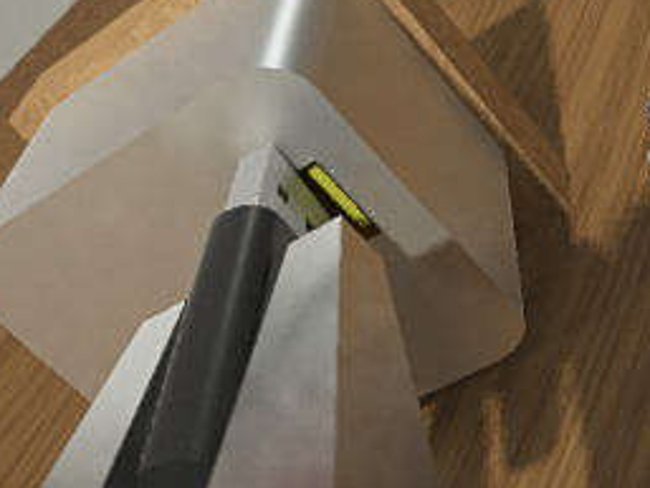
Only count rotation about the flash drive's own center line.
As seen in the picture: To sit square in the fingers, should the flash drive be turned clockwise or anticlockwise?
Anticlockwise

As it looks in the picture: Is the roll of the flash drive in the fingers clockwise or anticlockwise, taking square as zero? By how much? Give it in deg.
5 degrees clockwise
